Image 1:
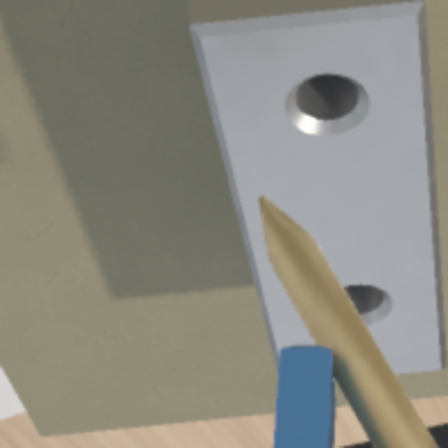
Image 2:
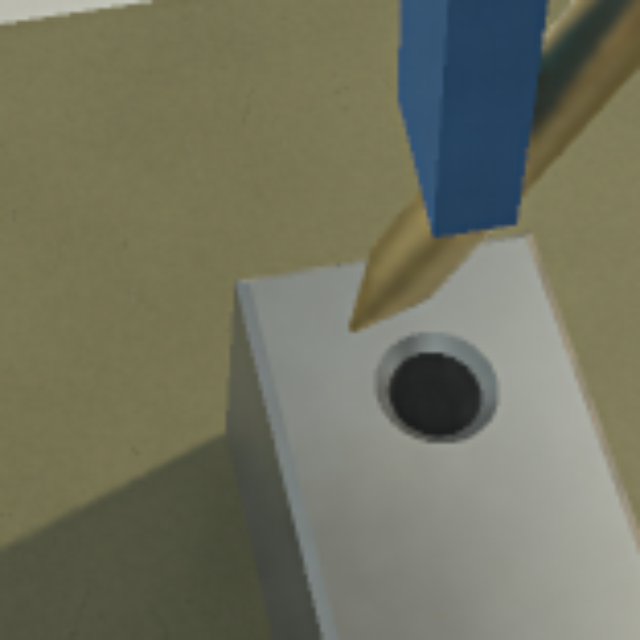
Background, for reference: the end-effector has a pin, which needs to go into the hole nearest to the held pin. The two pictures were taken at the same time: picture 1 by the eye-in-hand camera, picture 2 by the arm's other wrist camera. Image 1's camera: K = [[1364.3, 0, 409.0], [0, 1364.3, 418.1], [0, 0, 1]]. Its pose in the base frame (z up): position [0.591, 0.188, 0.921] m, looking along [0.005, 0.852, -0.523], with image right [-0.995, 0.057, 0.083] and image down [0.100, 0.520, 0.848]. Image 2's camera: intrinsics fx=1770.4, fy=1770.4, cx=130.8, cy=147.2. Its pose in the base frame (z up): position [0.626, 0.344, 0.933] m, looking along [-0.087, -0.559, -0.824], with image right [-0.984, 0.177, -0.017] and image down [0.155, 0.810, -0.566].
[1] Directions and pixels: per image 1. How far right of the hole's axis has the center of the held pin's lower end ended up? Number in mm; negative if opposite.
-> -7.2

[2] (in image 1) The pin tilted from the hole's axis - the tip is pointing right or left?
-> left

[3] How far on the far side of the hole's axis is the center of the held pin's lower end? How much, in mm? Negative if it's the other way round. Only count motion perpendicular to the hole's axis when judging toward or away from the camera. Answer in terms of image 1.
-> 0.9

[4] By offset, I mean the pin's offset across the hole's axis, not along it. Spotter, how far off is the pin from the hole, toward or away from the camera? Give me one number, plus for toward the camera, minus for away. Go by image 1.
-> -0.9 mm

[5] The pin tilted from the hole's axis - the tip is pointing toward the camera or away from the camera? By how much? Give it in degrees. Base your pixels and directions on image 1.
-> away, 2.1 deg
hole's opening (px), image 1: [327, 105]
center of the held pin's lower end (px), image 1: [261, 198]
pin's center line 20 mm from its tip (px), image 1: [345, 344]
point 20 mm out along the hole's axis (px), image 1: [338, 256]
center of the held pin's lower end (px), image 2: [353, 328]
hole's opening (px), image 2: [436, 386]
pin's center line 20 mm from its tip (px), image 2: [505, 150]
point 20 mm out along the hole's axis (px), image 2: [477, 240]
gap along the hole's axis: 11.5 mm
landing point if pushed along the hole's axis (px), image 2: [339, 406]
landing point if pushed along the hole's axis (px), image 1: [258, 113]
